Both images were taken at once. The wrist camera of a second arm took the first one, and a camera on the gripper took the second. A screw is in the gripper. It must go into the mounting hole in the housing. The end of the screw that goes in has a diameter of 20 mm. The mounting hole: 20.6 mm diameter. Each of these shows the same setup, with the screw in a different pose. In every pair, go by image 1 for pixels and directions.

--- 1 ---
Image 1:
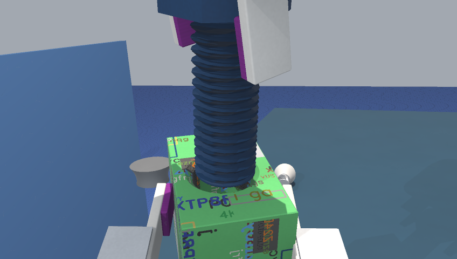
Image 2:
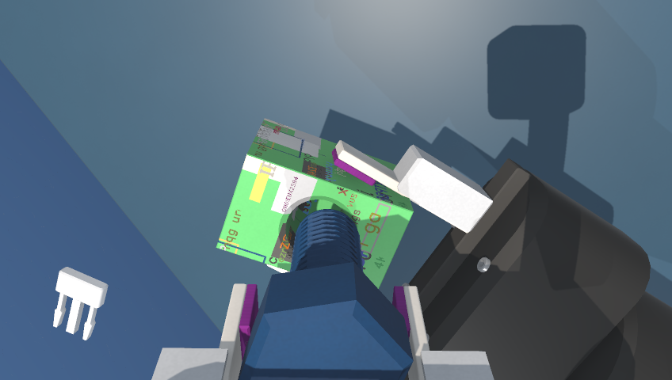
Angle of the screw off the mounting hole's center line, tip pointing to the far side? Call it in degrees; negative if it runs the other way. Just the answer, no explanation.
0

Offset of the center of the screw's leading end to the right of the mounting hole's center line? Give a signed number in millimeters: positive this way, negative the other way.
1

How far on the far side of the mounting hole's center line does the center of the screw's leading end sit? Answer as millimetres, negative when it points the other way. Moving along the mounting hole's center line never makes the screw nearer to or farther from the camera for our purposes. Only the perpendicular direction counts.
-3

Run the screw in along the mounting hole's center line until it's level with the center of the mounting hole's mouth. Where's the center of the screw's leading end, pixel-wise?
[225, 176]

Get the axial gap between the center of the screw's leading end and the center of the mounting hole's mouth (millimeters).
2 mm

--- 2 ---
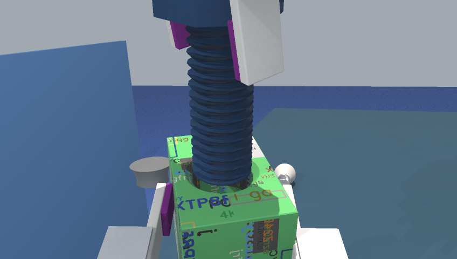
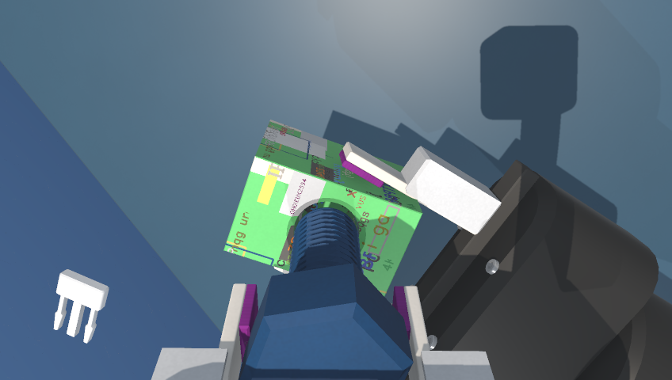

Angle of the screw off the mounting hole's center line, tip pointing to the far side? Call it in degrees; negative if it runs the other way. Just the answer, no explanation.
0

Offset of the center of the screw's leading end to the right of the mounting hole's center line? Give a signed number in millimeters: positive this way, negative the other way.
0

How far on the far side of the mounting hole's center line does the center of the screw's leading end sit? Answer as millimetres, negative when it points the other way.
0

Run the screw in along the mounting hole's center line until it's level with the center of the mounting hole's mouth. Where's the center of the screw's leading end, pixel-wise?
[222, 171]

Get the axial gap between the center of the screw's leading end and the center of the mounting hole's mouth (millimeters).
1 mm

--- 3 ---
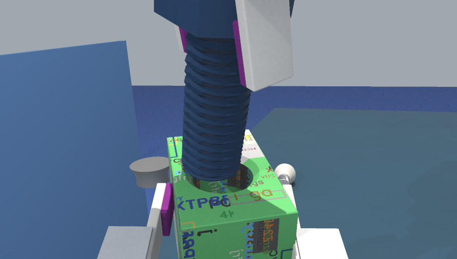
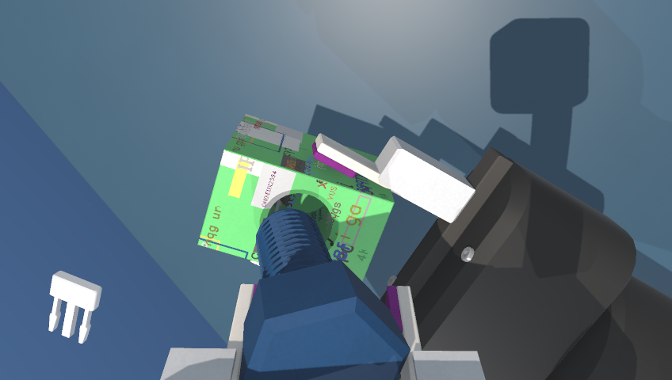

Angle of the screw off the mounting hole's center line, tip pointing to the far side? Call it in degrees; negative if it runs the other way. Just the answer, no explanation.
9

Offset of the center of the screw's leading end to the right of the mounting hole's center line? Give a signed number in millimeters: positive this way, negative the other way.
-4

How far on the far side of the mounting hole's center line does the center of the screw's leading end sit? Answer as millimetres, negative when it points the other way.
2

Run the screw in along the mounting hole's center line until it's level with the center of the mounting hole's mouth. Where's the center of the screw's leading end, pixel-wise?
[211, 168]

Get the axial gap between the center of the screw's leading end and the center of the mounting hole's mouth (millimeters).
2 mm
